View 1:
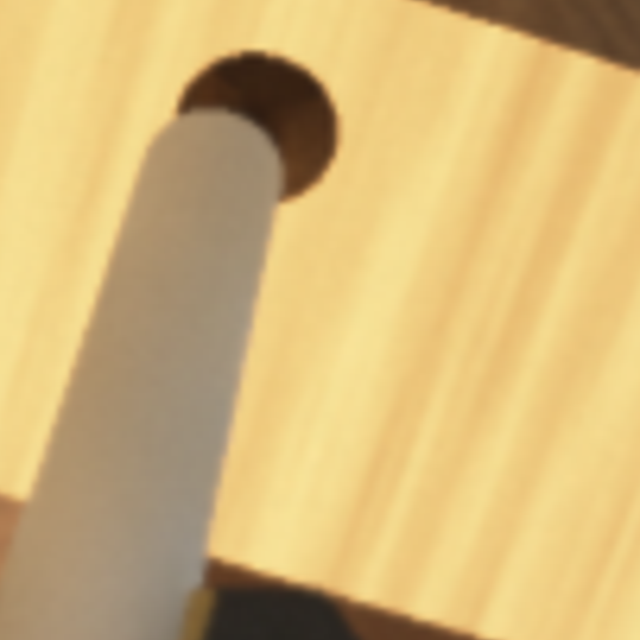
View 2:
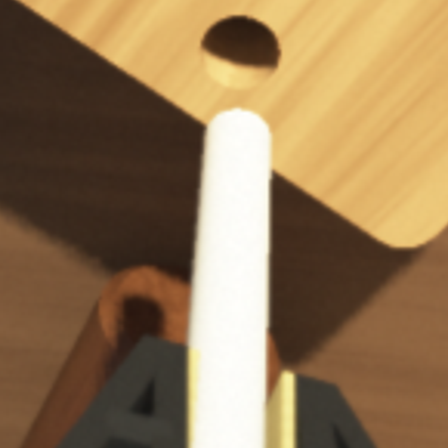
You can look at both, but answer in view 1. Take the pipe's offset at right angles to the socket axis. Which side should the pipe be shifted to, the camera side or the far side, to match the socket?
The far side, 2.5 mm.
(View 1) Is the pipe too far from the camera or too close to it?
Too close to the camera, by 2.5 mm.
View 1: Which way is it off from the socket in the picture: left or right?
Left
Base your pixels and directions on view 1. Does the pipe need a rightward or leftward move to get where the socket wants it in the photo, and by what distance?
Rightward, 1.7 mm
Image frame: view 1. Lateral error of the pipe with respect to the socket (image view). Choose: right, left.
Left
